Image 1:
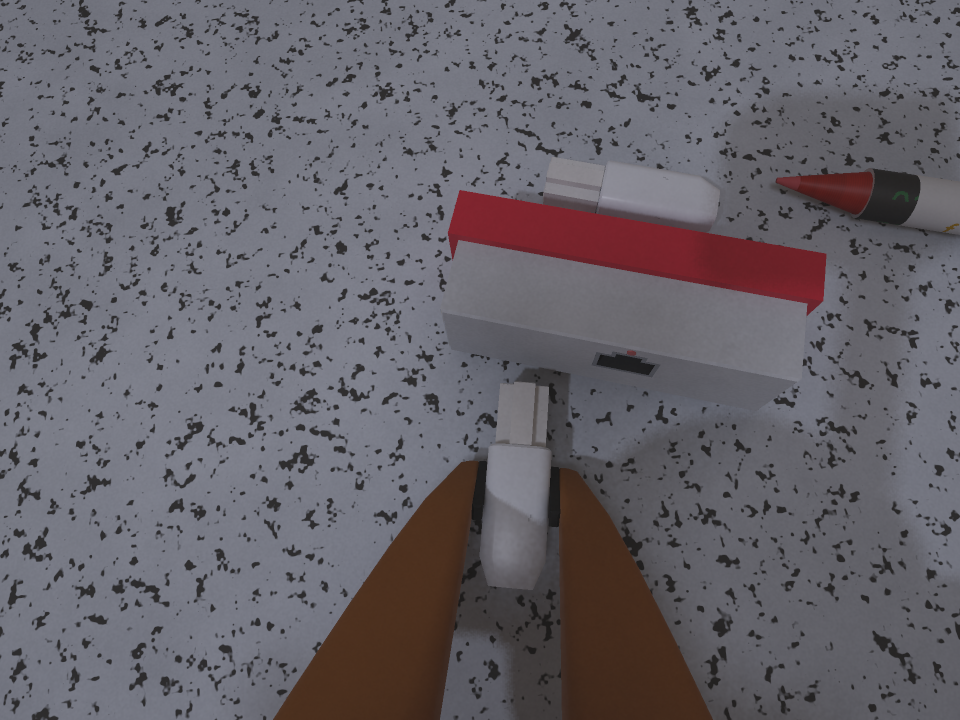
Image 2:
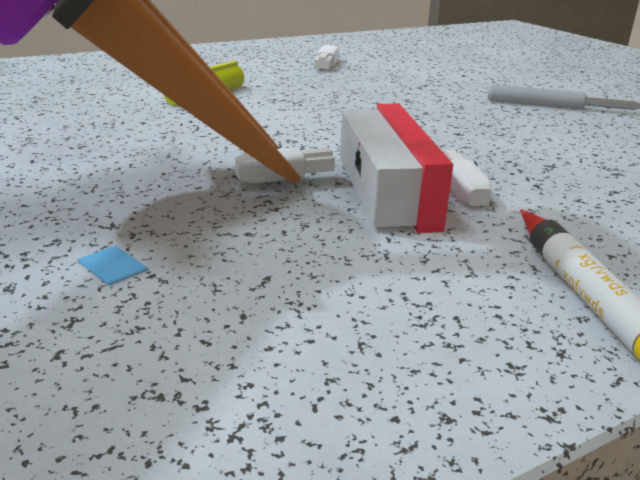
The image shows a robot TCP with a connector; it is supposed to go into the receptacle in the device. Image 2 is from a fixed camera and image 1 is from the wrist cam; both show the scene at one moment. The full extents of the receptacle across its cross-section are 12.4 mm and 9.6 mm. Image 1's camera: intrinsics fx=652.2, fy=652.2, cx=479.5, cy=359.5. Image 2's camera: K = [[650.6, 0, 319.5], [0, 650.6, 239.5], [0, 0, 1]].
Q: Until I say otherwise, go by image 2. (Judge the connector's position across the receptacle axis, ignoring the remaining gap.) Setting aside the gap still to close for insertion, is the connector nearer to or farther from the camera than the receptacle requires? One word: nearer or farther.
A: farther

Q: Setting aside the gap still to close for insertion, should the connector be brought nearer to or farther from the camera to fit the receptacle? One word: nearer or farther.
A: nearer

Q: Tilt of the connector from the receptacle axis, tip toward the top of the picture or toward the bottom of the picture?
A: up

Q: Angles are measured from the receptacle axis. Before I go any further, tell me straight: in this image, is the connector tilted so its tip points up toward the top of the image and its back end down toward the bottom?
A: Yes

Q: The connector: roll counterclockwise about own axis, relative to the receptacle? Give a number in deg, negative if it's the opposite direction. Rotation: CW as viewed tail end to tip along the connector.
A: 0

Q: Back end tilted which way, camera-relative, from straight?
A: Toward the camera.

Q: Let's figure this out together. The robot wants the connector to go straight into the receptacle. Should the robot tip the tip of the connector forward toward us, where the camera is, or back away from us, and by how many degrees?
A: Forward toward us, 7 degrees.

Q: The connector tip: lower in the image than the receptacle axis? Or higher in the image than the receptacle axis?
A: higher

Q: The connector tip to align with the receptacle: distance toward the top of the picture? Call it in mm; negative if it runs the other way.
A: -1.3

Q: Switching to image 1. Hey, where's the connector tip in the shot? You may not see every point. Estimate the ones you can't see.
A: [524, 388]

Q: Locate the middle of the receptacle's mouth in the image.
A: [624, 364]

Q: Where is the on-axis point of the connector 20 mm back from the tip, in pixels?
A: [518, 470]

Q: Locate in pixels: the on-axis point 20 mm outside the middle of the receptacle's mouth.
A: [611, 448]

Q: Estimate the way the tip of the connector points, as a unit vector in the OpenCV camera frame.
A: [0.09, -0.95, 0.31]

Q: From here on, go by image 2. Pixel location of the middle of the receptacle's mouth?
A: [358, 162]

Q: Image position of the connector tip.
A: [331, 160]

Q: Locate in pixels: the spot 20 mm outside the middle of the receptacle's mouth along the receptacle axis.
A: [314, 163]

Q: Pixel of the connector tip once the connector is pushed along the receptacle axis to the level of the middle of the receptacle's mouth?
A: [348, 159]

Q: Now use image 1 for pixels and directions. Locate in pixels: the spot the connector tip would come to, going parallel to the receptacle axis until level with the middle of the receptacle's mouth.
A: [531, 356]

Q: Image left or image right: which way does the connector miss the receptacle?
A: Image left

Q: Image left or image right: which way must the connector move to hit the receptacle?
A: Image right
